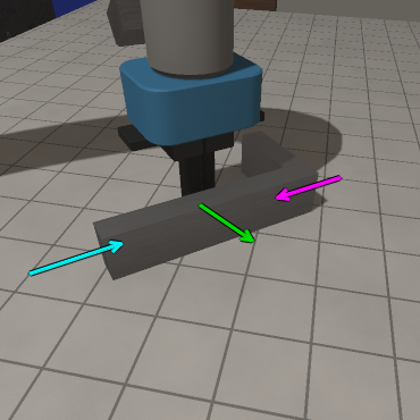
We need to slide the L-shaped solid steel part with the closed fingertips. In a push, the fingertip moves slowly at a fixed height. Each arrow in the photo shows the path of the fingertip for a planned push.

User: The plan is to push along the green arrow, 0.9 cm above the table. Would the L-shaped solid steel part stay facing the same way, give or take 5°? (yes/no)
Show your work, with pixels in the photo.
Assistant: The push goes from (200, 205) to (251, 240).
In the photo, it goes mostly right.
The center of mass is at (232, 201). Projected to the push's height, it's at (232, 209).
The push's line passes below the center of mass.
Pushing right, below the center of mass, turns it counterclockwise.
Answer: no
